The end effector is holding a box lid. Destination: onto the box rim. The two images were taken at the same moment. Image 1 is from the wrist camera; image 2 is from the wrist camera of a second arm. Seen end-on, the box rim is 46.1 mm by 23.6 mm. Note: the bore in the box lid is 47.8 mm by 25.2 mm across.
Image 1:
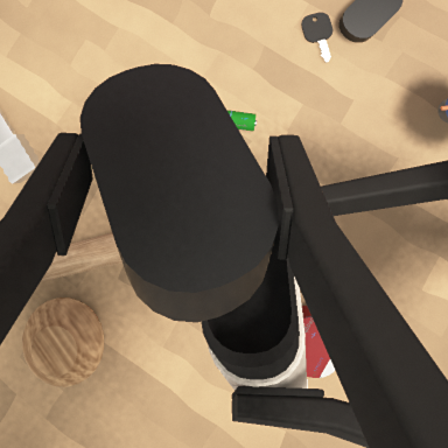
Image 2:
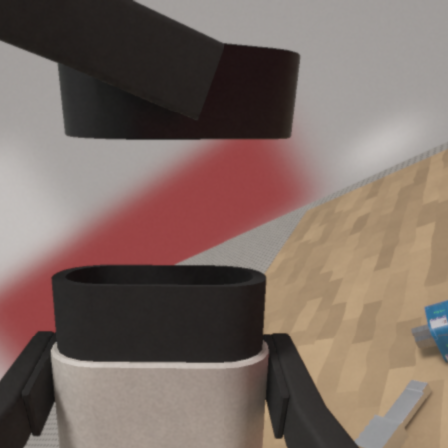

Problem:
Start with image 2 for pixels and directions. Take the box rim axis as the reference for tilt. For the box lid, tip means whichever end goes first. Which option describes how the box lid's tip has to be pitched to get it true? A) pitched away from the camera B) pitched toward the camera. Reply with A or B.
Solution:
B
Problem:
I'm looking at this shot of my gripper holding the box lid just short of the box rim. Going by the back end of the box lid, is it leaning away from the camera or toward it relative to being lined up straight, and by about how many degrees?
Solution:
Toward the camera, 9.8°
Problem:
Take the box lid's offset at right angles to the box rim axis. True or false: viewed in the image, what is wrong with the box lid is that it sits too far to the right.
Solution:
True
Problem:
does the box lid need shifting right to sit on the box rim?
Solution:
no
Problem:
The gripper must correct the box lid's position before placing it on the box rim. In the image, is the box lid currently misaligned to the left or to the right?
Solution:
To the right
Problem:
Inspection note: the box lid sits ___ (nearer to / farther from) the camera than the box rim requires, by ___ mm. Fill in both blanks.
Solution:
Farther from, 12.1 mm
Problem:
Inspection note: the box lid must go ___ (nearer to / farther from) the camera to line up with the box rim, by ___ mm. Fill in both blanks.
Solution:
Nearer to, 12.1 mm
